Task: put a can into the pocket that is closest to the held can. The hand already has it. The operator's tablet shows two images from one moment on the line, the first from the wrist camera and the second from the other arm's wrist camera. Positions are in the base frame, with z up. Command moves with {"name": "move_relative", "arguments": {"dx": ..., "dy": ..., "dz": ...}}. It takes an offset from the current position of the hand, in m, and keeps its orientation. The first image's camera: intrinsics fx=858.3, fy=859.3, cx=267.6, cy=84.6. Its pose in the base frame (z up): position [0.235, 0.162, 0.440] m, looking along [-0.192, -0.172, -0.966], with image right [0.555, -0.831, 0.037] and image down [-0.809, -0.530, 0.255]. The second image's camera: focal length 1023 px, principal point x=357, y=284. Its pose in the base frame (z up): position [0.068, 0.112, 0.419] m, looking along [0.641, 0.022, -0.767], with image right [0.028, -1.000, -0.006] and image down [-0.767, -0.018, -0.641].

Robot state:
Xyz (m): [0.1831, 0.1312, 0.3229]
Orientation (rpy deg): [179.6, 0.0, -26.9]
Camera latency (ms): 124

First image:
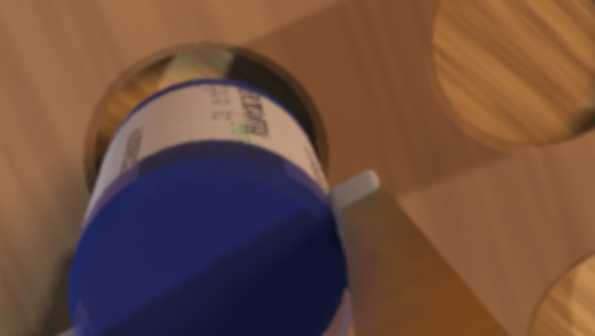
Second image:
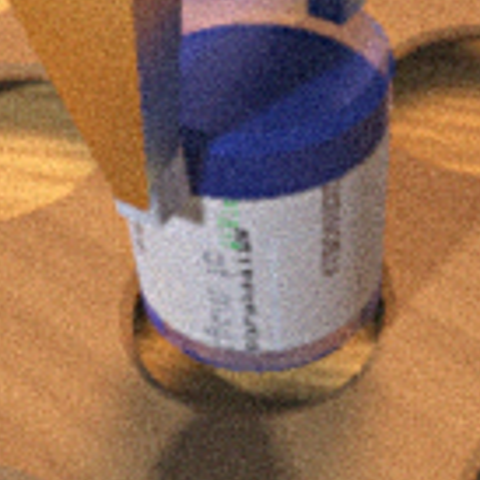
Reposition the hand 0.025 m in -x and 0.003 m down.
{"name": "move_relative", "arguments": {"dx": -0.0250, "dy": 0.0000, "dz": -0.0030}}

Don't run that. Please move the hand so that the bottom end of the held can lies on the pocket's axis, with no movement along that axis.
{"name": "move_relative", "arguments": {"dx": 0.0006, "dy": 0.0014, "dz": 0.0000}}

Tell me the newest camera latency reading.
124 ms
